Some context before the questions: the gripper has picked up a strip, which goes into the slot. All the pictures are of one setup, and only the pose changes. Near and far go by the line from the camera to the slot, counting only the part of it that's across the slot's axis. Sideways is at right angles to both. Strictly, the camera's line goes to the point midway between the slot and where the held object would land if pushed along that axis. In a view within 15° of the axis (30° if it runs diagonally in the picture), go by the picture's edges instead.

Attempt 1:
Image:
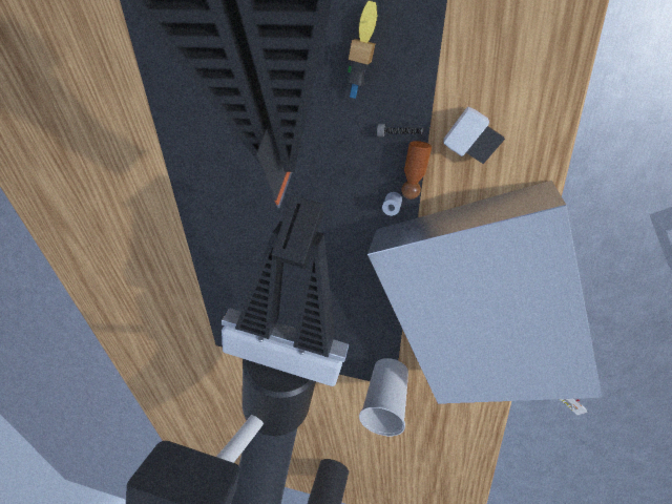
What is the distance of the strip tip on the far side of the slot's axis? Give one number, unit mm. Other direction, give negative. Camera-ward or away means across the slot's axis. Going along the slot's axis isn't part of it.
15.5

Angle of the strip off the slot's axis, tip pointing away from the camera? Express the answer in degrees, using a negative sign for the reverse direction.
0.5

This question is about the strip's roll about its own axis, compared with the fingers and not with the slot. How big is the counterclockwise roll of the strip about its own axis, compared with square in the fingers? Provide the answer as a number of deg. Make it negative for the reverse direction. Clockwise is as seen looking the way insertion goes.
-14.9

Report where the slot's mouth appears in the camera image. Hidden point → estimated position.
(291, 225)

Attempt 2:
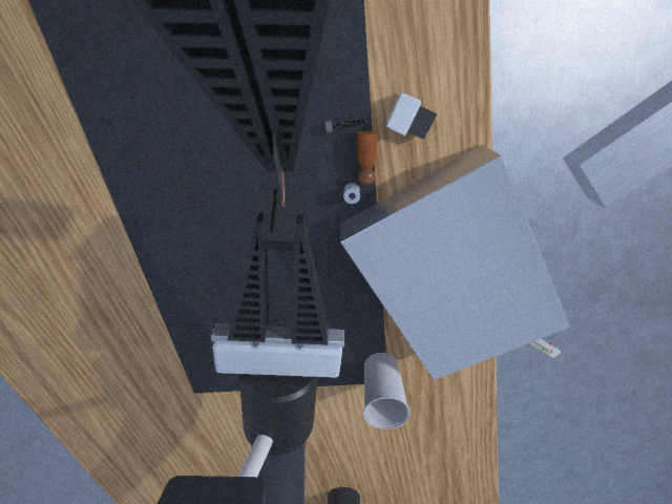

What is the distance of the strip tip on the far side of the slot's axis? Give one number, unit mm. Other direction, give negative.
0.9

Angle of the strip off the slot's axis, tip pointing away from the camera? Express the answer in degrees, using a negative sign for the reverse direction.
9.9

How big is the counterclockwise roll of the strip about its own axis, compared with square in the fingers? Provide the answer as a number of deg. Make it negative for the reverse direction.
4.9

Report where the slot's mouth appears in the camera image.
(273, 209)

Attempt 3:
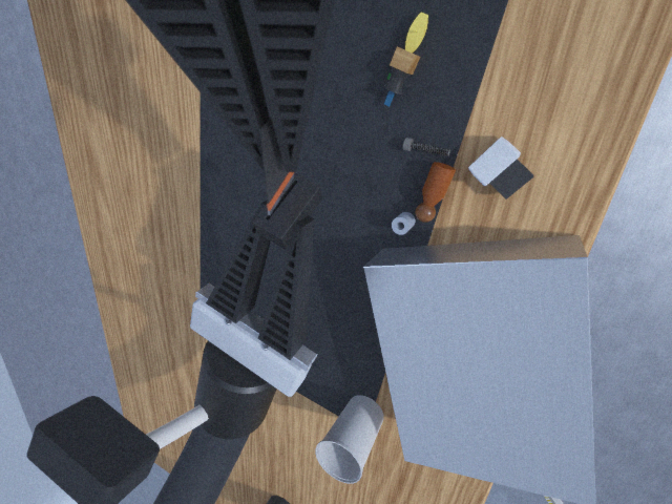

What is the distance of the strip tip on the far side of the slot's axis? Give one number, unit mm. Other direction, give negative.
-3.5

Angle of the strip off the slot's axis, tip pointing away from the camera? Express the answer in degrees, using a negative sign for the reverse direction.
-5.7

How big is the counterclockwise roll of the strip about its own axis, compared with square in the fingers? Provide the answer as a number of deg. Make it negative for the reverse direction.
-20.2

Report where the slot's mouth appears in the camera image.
(281, 199)

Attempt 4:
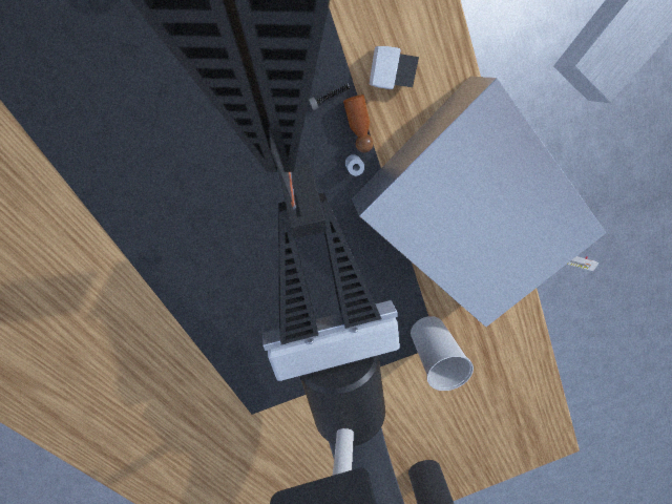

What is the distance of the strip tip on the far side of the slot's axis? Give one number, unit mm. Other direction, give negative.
-2.3

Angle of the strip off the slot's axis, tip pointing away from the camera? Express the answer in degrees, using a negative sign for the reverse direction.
5.3

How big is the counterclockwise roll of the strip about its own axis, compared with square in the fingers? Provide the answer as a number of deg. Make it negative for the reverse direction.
10.5

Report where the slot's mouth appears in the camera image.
(293, 194)

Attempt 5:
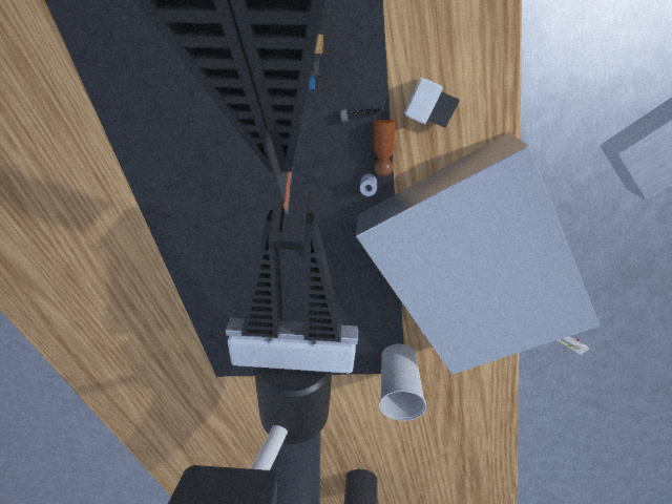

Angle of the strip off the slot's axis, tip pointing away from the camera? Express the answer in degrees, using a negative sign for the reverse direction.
-3.6

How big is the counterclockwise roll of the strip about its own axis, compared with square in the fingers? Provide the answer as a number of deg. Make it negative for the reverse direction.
-0.5

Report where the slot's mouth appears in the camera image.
(282, 208)
